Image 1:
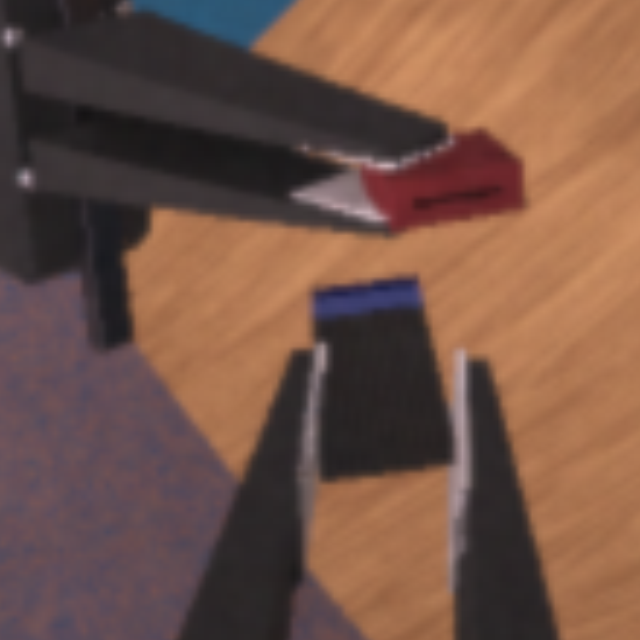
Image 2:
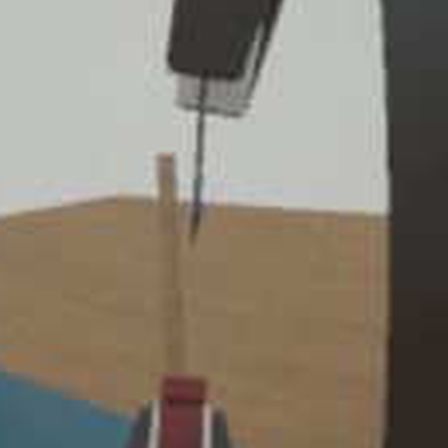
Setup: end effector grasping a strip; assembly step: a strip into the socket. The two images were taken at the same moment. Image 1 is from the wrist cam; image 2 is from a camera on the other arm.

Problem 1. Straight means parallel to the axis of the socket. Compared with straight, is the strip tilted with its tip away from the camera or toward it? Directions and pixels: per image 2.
It's tilted with its tip away from the camera.
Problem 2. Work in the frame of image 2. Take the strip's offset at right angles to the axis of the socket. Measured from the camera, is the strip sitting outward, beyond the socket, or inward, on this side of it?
Inward
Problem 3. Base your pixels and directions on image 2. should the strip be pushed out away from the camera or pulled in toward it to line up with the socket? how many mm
pushed out away from the camera, 24.4 mm
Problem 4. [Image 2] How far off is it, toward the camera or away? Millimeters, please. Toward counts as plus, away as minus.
+24.4 mm
